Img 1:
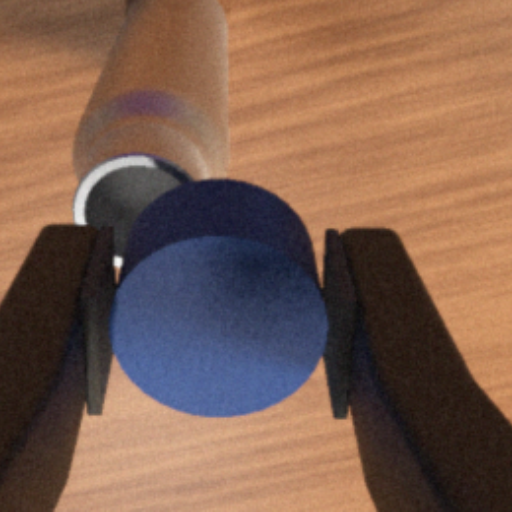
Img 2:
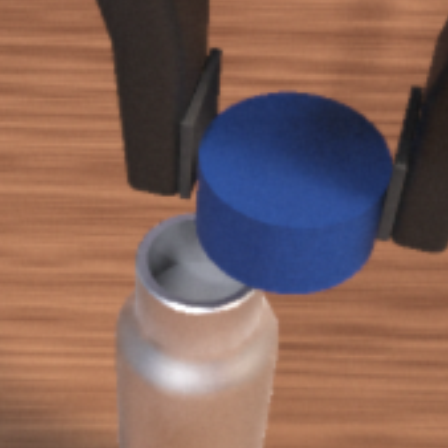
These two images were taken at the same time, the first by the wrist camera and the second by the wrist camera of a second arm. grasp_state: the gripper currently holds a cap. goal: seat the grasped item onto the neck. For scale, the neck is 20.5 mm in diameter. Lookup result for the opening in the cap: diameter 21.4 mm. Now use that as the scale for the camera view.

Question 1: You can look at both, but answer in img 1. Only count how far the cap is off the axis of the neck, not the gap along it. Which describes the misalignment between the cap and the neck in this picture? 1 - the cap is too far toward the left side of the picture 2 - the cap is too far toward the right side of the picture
2

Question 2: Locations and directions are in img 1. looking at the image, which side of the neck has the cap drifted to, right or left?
right
